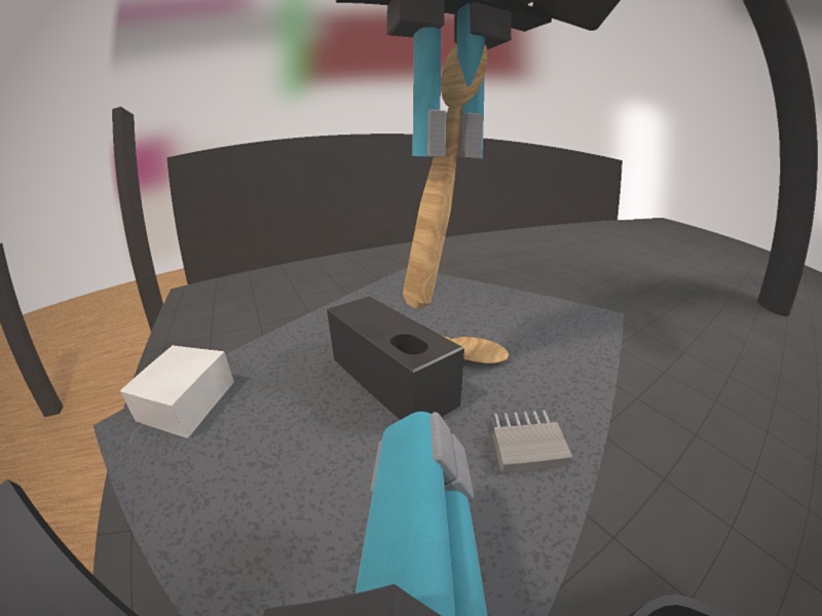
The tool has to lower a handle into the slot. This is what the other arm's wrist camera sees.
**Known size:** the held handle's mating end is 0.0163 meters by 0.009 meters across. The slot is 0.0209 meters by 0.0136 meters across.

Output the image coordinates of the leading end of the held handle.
[414, 305]
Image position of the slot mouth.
[408, 343]
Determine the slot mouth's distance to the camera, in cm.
16.2 cm
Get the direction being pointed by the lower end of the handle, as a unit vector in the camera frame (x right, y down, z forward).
[-0.19, 0.94, 0.29]
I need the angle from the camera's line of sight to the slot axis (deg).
60°
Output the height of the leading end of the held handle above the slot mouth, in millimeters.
15 mm
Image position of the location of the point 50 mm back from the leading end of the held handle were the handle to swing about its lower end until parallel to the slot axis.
[412, 201]
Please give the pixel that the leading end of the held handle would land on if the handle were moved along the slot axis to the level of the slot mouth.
[415, 332]
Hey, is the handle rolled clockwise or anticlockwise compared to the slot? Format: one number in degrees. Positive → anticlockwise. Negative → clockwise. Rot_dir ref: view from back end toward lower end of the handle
2
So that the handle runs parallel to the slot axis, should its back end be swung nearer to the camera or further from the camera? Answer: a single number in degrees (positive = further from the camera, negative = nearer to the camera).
-7
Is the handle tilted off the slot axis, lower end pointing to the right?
No
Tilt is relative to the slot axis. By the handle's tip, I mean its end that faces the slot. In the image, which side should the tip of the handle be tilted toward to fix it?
Right
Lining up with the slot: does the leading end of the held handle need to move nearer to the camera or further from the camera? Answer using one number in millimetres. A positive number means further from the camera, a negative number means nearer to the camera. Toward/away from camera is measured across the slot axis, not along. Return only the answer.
-11
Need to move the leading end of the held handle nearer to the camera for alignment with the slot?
Yes
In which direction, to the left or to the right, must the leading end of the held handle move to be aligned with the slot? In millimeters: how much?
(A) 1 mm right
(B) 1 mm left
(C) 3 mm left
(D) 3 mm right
C
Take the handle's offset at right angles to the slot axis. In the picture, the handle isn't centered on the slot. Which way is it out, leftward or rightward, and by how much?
Rightward, 3 mm
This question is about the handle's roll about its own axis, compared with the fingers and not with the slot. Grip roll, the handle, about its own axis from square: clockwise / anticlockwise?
Anticlockwise
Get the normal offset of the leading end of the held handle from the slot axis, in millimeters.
12 mm
